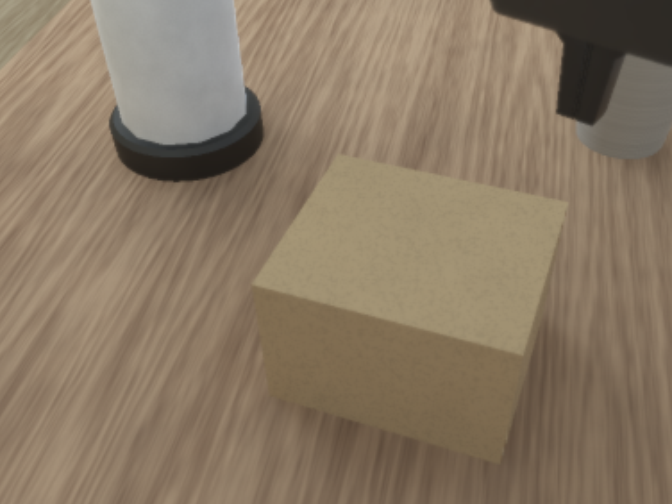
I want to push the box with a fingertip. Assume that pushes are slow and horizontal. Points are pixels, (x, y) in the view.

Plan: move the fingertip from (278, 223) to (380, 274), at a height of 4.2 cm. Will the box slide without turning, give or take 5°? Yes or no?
Yes
